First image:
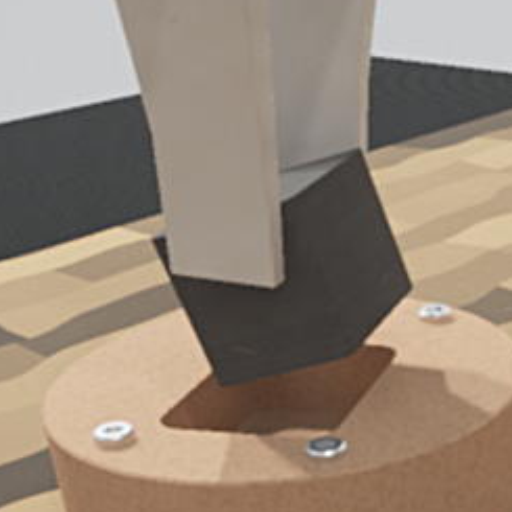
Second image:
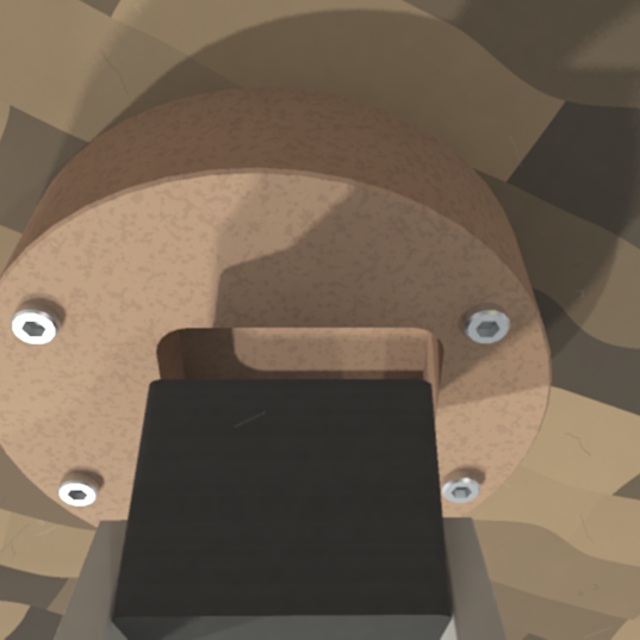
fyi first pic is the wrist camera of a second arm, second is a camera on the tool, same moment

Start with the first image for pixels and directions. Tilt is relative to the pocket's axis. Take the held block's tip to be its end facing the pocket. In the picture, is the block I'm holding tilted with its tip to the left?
No
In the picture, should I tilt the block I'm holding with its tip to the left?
Yes
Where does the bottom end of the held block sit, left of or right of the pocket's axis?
Right
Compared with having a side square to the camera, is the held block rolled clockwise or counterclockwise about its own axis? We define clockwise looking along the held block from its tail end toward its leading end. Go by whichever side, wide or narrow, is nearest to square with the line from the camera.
Clockwise
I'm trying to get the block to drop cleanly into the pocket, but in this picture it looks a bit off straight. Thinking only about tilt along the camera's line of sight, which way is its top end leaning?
Away from the camera
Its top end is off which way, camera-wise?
Away from the camera.
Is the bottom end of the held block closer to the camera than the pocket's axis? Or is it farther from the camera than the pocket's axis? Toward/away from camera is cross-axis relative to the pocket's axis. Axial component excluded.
Closer
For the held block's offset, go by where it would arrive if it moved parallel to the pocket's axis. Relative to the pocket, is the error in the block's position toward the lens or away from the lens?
Toward the lens
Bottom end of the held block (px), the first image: [321, 334]
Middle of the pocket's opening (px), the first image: [285, 384]
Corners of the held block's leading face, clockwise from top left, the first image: [214, 390], [294, 315], [416, 284], [352, 356]
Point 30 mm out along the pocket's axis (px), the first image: [263, 233]
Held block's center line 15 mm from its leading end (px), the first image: [289, 260]
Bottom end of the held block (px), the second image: [293, 421]
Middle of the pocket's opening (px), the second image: [301, 404]
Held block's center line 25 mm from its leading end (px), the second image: [286, 611]
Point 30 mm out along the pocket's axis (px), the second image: [295, 582]
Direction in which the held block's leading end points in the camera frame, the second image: [-0.01, -0.76, 0.65]
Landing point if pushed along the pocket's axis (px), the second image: [295, 368]
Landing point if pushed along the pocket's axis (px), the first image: [327, 385]
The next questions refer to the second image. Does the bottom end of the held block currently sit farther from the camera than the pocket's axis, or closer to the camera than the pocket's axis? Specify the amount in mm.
Closer, 8 mm
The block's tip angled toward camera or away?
toward
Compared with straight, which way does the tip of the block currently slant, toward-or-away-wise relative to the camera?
Toward the camera
